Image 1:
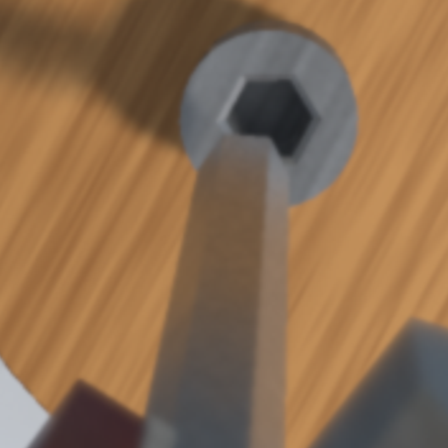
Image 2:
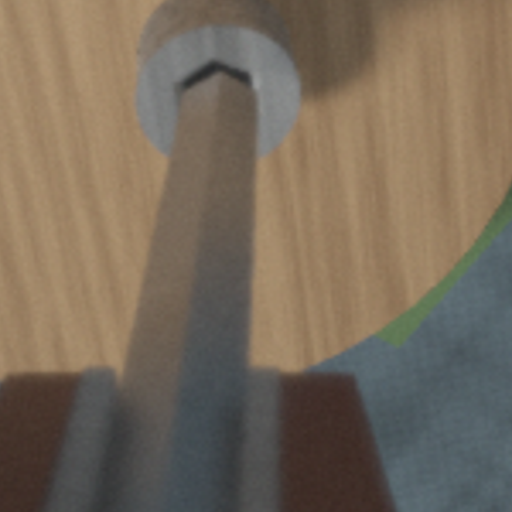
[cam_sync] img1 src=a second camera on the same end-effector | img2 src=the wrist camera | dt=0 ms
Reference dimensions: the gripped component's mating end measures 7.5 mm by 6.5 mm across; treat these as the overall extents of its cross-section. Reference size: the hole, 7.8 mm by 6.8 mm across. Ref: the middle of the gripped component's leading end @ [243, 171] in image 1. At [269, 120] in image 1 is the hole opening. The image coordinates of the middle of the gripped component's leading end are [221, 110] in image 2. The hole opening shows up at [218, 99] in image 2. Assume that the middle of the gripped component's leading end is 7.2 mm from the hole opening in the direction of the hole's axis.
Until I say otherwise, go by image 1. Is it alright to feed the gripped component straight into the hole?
Not yet. Swing the gripped component's tail end 10° toward the top of the picture, pivoting on its tip. Turn it 6° anticlockwise, as seen from its tail end. Shift the gripped component 1.9 mm to the right and 2.8 mm toward the top of the picture. Then push it straight in.
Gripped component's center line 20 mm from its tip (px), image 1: [228, 300]
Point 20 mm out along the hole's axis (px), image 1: [263, 174]
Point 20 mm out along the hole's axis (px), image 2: [231, 241]
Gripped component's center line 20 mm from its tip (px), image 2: [206, 232]
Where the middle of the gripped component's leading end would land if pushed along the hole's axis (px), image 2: [217, 68]
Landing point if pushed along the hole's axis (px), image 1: [247, 152]
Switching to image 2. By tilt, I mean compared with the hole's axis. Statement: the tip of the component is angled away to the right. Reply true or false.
true
